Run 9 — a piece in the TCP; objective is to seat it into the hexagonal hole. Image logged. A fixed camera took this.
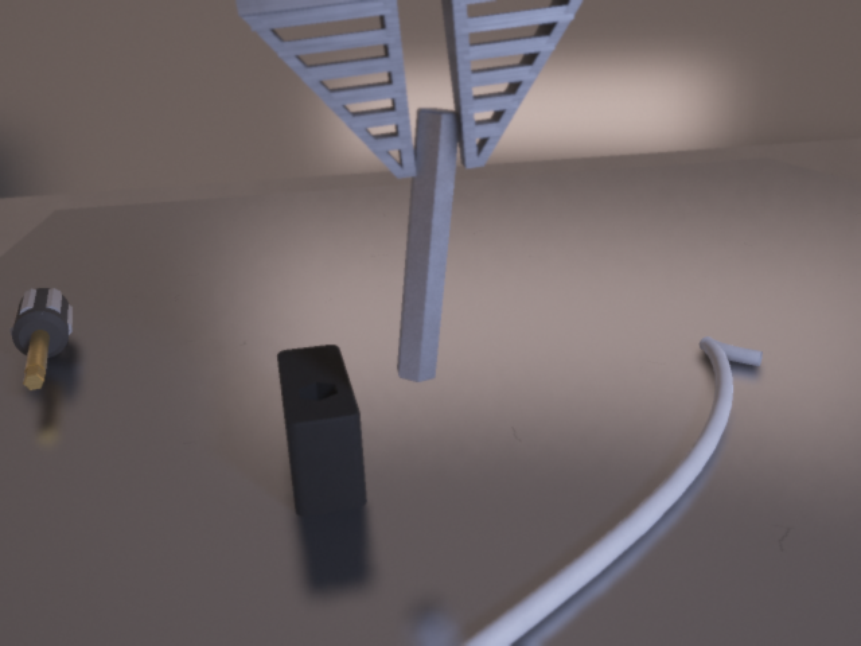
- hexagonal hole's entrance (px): (318, 391)
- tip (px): (415, 374)
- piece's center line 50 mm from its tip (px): (430, 208)
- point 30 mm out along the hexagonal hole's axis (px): (309, 303)
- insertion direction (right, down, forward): [0.04, 0.93, 0.37]
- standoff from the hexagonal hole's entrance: 12 mm
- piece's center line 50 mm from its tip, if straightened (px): (408, 208)
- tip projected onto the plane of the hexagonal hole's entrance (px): (417, 410)

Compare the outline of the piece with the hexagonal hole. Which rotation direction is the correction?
Counterclockwise

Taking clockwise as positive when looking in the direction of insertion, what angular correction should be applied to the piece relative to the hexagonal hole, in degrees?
-6°

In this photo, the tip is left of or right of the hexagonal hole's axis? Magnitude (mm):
right, 30 mm

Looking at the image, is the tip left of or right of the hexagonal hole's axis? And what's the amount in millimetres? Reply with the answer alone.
right, 30 mm

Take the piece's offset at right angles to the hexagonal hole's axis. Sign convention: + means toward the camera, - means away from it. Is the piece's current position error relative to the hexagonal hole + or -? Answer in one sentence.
The error is +.

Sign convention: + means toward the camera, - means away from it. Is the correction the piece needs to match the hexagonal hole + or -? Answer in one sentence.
The correction is -.

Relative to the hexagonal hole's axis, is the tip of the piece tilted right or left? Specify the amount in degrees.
left, 7°

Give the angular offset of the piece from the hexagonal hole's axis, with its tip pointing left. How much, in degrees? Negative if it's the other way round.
7
